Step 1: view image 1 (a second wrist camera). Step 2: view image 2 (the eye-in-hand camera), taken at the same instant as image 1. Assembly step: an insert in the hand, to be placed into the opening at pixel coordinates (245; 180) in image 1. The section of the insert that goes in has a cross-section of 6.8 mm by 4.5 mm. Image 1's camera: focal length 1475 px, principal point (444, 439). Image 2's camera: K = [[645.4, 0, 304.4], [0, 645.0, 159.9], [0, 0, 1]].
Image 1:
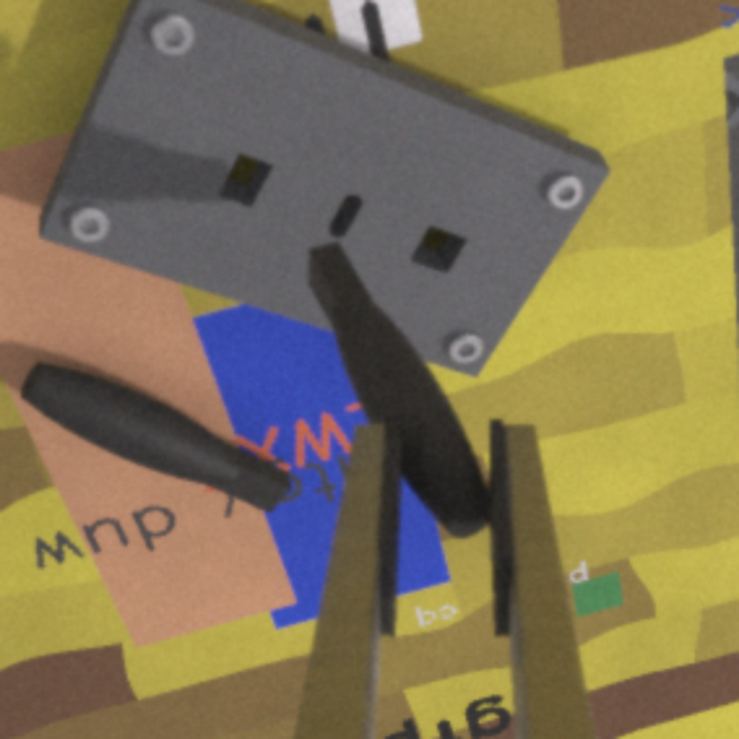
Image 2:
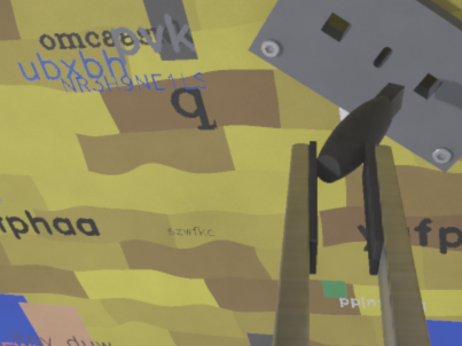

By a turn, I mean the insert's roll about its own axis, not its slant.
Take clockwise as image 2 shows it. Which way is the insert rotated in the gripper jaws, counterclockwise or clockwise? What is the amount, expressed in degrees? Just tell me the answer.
Clockwise, 4.1°
